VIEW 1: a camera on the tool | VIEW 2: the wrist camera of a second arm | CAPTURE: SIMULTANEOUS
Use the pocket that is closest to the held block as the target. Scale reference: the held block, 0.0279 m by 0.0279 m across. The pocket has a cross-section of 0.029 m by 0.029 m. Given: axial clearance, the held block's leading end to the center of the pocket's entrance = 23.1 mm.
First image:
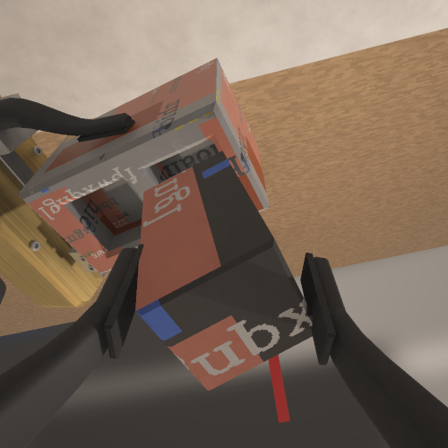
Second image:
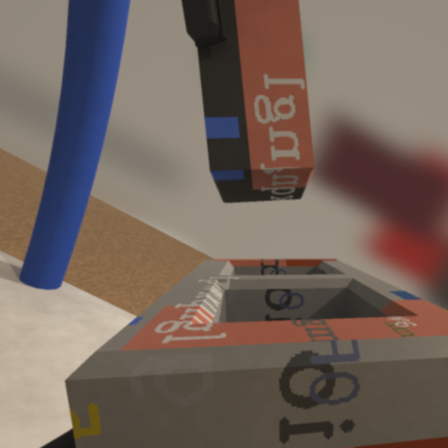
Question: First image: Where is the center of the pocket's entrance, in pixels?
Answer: (195,185)
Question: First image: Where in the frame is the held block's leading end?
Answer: (203,204)
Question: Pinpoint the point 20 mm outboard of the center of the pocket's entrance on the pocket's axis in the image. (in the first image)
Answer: (192,215)
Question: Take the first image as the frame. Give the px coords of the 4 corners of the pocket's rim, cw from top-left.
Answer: (144,171), (211,140), (243,199), (182,224)
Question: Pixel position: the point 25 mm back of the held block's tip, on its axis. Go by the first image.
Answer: (214,243)
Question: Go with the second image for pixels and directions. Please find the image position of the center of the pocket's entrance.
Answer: (279,266)
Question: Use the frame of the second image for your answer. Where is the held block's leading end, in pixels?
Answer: (263,189)
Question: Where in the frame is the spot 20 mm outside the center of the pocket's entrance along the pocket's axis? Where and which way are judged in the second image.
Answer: (279,198)
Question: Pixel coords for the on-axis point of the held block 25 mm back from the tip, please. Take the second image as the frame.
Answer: (255,108)
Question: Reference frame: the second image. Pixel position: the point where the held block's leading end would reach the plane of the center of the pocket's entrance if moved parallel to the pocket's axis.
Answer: (264,263)
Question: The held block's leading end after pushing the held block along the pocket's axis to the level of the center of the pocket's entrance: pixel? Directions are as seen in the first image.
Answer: (205,170)
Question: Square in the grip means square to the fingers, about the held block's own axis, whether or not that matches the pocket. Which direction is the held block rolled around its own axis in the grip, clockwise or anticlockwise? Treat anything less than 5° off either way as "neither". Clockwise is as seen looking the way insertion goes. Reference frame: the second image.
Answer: anticlockwise
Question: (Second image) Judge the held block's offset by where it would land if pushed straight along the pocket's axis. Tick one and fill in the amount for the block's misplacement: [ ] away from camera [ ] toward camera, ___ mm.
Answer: Away from camera, 7 mm
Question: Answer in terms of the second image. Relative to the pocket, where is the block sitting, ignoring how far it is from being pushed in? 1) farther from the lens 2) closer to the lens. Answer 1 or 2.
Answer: 1
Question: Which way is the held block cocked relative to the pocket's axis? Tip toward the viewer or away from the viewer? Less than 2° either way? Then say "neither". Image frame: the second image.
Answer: toward
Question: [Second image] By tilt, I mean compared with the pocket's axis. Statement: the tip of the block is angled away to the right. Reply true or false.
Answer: true
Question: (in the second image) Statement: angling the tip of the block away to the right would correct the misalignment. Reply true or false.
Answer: false
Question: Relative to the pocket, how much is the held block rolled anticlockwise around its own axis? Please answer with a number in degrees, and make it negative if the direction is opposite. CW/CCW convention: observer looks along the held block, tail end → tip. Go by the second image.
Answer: -1
